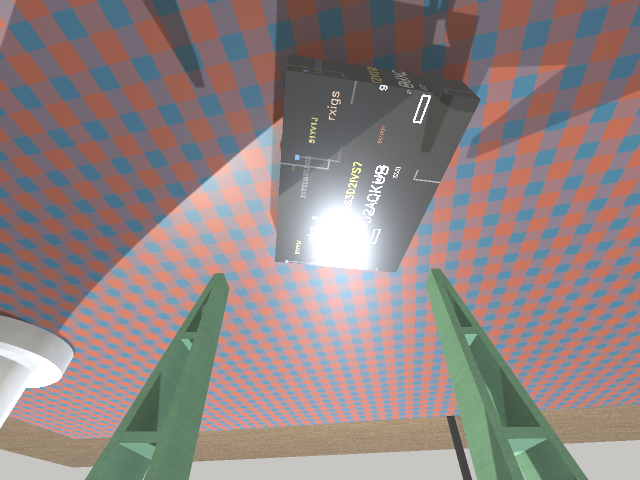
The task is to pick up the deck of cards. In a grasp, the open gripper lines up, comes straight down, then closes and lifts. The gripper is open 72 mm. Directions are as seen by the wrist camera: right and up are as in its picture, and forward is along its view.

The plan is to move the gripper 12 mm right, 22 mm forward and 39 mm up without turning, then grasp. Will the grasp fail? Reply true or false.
false

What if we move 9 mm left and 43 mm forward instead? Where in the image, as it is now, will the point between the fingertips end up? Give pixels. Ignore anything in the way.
(306, 267)

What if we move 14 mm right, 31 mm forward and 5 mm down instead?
(355, 280)
